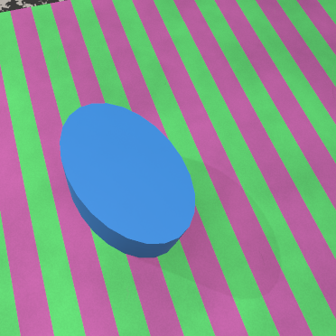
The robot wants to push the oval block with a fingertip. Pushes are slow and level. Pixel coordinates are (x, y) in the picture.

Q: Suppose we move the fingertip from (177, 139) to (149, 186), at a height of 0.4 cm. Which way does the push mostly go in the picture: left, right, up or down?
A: down

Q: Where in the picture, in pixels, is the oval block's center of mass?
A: (123, 180)

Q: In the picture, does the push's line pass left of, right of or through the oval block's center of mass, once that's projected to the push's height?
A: Right of it

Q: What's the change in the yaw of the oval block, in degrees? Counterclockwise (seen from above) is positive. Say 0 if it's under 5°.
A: -14
